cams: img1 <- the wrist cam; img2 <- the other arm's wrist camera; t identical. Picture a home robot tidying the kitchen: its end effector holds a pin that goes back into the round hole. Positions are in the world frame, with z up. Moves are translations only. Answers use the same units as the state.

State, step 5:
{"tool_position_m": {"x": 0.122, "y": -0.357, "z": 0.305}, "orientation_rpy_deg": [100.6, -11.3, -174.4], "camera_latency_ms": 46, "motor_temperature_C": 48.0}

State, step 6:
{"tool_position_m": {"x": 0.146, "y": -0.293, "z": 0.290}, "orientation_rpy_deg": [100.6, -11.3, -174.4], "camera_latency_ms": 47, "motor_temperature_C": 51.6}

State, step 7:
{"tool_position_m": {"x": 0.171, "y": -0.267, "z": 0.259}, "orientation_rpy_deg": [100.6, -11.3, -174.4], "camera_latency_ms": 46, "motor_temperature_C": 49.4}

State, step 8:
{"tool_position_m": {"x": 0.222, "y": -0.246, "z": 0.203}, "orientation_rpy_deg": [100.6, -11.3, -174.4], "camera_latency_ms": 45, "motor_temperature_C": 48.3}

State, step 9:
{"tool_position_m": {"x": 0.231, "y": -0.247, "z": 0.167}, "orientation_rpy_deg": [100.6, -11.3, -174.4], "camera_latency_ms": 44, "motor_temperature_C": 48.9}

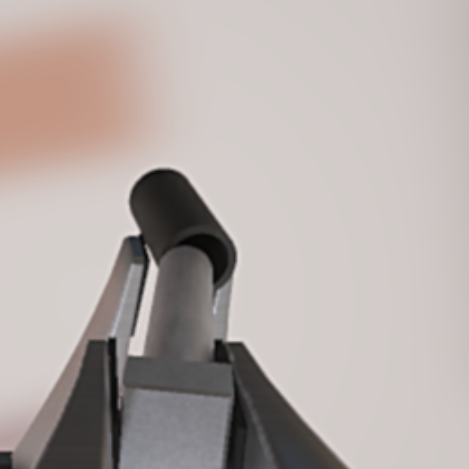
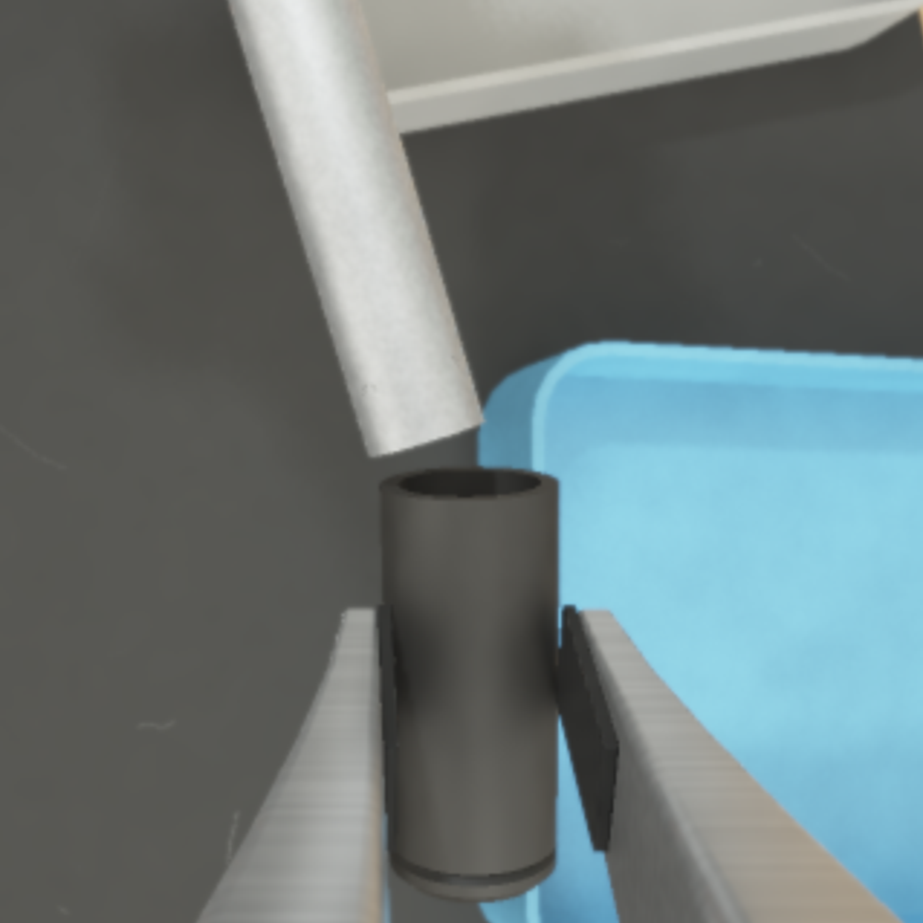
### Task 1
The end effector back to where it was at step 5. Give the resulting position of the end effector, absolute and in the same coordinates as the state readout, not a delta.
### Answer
{"x": 0.122, "y": -0.357, "z": 0.305}

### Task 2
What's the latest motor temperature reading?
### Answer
48.9 C
